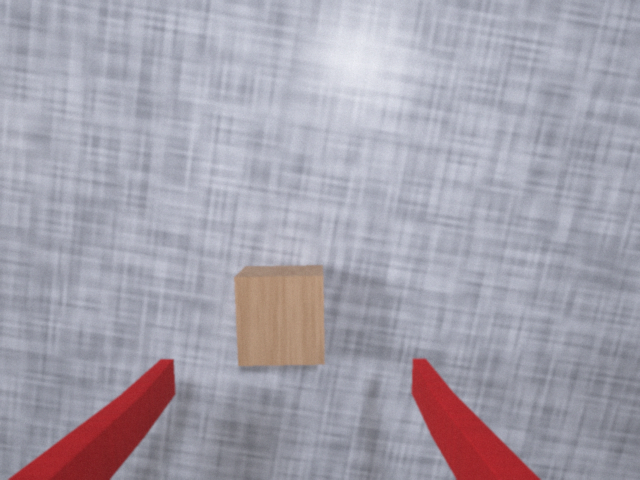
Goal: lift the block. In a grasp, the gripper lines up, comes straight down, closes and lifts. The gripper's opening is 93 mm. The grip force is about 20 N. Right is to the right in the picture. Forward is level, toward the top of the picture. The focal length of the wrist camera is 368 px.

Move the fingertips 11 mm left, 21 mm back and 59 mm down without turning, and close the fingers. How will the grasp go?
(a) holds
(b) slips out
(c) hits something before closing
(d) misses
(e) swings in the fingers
a
